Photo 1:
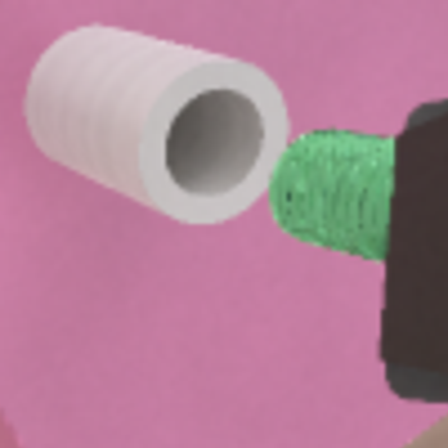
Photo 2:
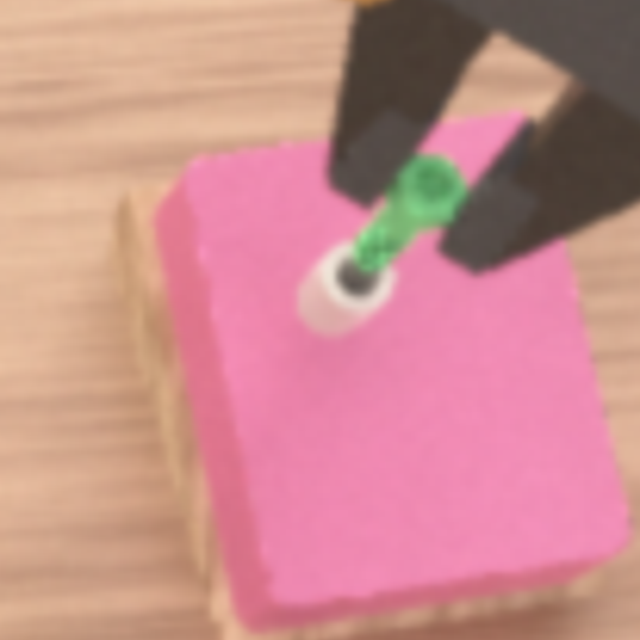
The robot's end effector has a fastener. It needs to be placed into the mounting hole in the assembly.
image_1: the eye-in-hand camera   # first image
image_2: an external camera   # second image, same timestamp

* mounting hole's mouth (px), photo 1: [214, 143]
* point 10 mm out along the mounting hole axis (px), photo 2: [376, 258]
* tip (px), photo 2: [372, 252]
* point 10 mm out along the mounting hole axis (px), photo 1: [312, 179]
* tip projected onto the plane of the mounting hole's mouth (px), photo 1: [200, 142]
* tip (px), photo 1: [316, 185]
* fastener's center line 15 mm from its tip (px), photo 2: [404, 216]
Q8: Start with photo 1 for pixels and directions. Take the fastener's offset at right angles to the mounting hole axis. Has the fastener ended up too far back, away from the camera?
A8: No
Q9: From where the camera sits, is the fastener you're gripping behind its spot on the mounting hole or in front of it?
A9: In front
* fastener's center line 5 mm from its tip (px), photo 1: [378, 198]
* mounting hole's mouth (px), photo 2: [358, 275]
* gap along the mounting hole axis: 12 mm
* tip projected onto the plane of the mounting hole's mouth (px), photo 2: [352, 272]
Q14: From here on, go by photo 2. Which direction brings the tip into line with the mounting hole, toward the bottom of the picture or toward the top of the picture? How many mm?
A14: 0 mm
